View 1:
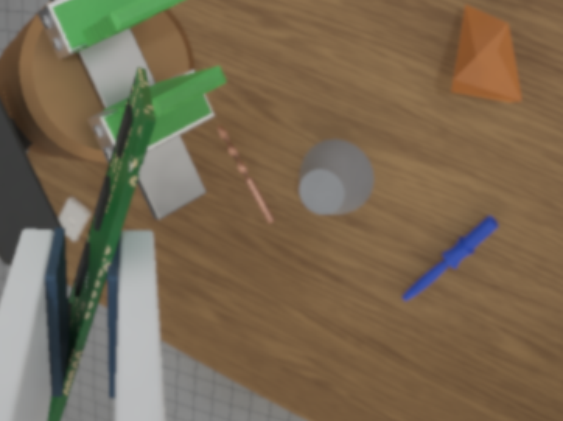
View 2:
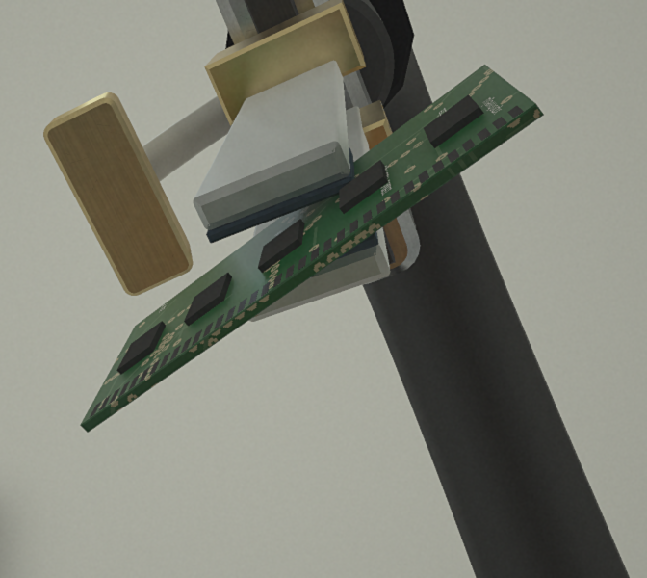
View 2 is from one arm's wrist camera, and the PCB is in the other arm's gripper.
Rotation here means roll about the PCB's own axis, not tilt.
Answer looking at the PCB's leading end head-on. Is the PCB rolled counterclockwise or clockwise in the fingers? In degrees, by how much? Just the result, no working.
counterclockwise, 16 degrees

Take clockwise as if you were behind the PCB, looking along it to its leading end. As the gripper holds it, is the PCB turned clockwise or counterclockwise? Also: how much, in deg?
clockwise, 16 degrees

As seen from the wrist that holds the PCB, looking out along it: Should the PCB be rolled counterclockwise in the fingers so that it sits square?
yes

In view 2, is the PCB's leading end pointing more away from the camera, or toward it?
toward

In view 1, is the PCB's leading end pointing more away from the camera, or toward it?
away
